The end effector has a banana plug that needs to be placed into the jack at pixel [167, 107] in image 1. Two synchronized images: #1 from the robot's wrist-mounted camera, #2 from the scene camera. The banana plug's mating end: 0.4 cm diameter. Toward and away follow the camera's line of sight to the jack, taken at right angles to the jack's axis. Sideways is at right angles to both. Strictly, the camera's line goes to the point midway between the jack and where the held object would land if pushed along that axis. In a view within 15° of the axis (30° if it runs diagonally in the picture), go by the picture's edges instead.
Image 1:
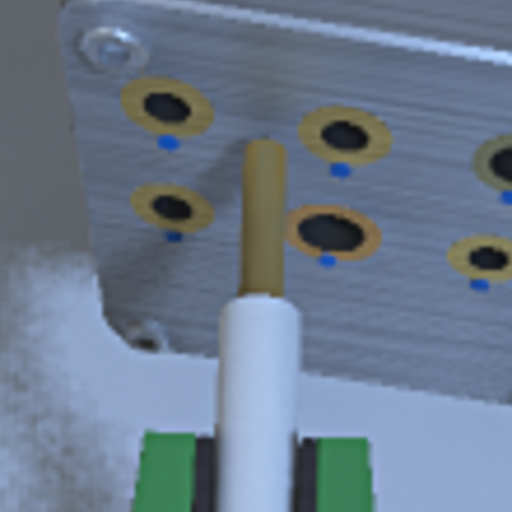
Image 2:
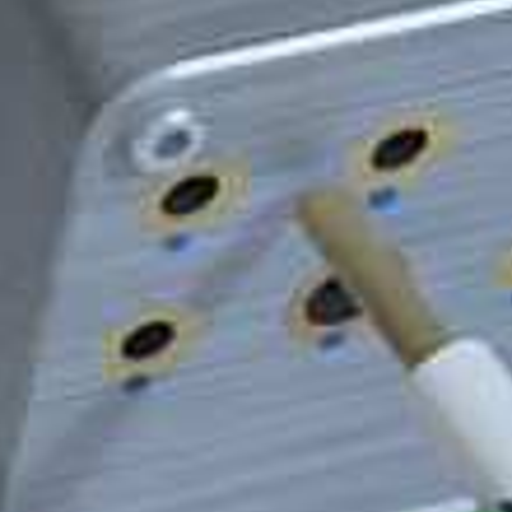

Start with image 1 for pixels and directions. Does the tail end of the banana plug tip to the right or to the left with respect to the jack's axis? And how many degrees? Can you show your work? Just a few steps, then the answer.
Tip at [265, 147]
30 mm back along its center line: [256, 441]
If it were straight, that would be at [211, 440]
The difference has a component of 43.9 px to the right
At about 11.9 px/mm, that's 43.9 / 11.9 = 3.7 mm
Its tail end leans asin(3.7 / 30) = 7° that way, so its tip points to the left
So: Right, 7°
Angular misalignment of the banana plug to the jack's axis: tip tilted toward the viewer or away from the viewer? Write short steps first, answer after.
If it were straight, the banana plug would be seen about 55° from end-on
It's seen about 53° from end-on
Its tail end leans 55 - 53 = 2° toward the viewer, so its tip points away from the viewer
So: Away
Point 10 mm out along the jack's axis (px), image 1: [147, 199]
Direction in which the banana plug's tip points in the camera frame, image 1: [0.01, -0.92, 0.39]
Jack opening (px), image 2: [189, 194]
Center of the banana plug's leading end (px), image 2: [313, 198]
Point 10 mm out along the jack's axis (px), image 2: [243, 300]
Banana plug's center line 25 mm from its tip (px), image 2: [497, 447]
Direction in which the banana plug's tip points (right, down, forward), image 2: [-0.42, -0.79, 0.45]
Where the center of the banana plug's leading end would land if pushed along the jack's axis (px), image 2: [305, 181]
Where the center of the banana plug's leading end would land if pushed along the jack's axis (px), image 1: [268, 133]
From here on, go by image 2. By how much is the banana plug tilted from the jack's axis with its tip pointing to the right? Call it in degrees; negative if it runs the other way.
-7
